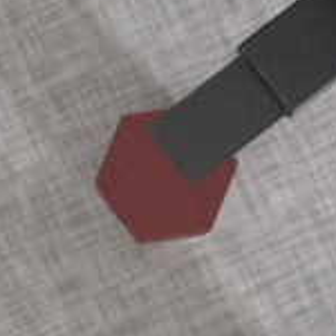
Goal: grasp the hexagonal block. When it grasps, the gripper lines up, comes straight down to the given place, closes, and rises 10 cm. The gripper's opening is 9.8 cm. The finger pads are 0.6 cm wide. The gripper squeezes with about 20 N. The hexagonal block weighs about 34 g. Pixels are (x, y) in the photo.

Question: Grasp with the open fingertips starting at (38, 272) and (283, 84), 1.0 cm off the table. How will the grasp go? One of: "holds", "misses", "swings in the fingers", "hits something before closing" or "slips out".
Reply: holds
